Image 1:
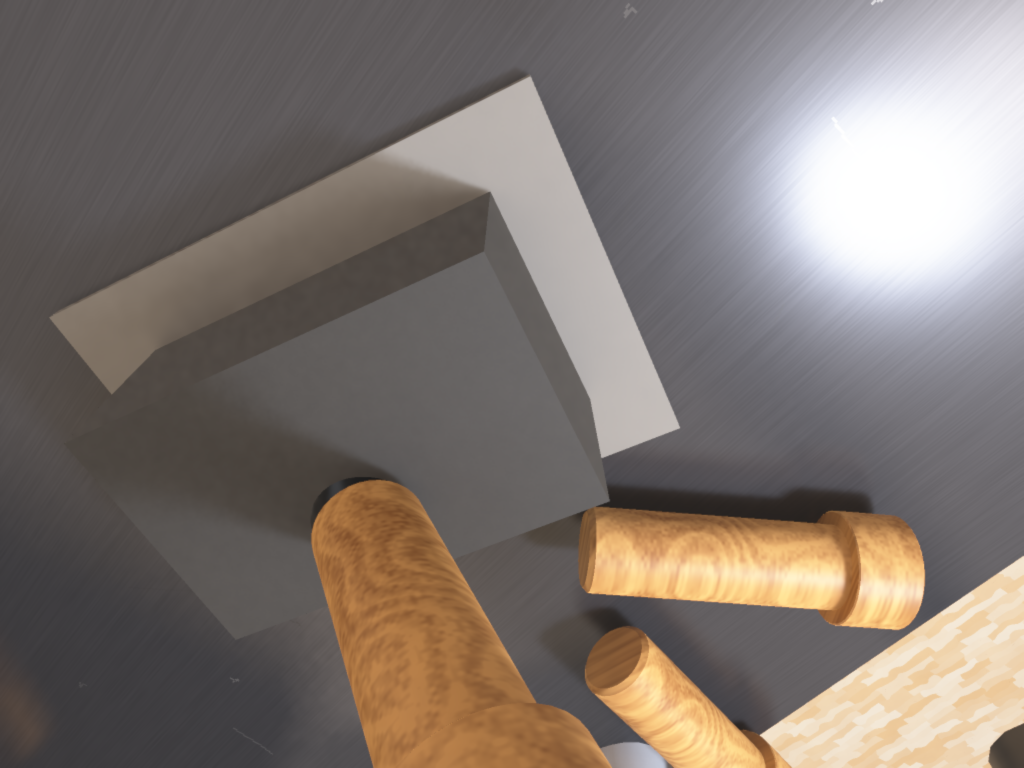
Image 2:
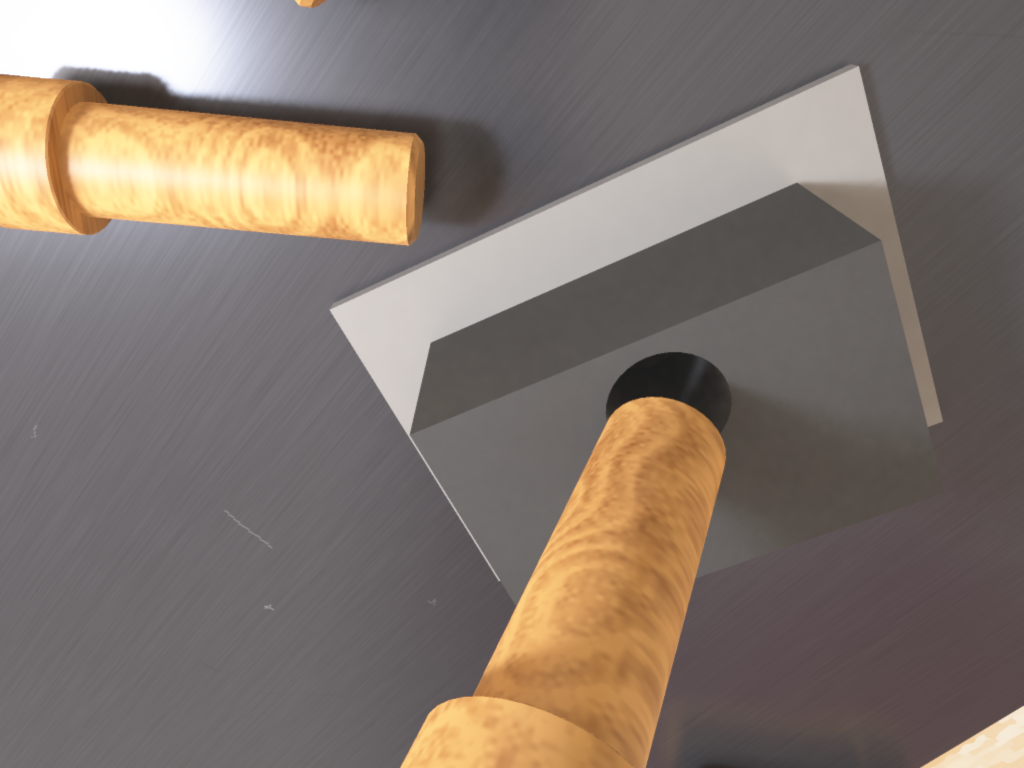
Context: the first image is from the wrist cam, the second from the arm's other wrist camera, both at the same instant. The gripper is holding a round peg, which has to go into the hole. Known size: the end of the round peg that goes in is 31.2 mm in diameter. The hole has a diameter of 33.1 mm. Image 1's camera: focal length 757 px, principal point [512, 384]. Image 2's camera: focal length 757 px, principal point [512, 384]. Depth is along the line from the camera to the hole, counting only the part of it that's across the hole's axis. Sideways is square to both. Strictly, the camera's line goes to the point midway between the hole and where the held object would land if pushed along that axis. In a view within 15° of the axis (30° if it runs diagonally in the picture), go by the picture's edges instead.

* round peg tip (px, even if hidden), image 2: [664, 444]
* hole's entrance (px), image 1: [368, 524]
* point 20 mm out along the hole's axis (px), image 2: [683, 449]
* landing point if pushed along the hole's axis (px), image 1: [373, 508]
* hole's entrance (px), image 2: [668, 408]
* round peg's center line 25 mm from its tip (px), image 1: [390, 579]
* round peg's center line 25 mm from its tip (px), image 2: [640, 507]
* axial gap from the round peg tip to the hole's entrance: 8.8 mm
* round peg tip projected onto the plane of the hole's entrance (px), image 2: [658, 426]
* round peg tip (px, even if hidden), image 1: [368, 528]
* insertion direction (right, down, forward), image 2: [0.00, -0.47, 0.89]
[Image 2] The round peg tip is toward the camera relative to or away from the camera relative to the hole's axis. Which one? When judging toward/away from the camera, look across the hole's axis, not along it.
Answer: away
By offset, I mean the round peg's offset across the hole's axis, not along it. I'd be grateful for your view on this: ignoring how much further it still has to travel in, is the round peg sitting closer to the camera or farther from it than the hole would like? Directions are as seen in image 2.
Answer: farther
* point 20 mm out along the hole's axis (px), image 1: [355, 572]
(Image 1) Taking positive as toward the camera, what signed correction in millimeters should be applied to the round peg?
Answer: -5.8 mm
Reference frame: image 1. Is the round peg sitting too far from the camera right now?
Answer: No
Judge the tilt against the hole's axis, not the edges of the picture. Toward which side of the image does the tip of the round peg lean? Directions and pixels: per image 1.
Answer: Left
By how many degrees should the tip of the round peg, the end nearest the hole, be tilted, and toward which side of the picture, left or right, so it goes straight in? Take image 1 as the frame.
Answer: 19° to the right
